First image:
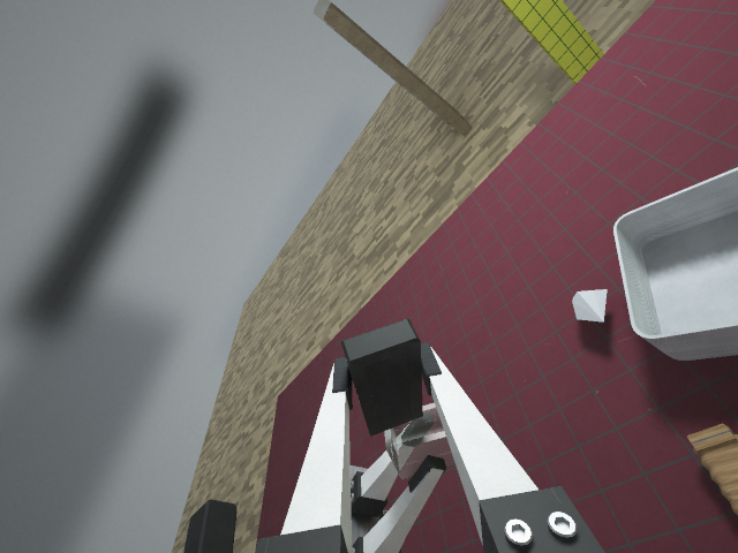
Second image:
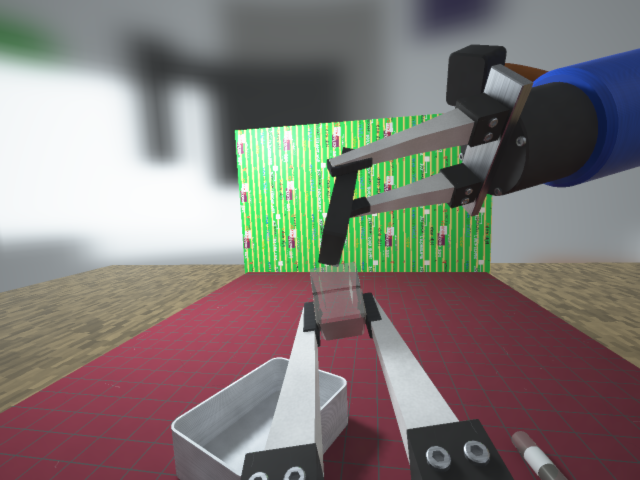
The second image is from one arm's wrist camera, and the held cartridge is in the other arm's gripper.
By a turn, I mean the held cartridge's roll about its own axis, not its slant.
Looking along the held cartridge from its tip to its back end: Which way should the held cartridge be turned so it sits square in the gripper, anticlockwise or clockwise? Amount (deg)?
Anticlockwise, 11°
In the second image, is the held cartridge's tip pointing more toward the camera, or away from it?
Toward
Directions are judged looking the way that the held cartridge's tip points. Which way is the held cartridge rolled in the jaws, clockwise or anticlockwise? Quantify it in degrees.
Anticlockwise, 11°
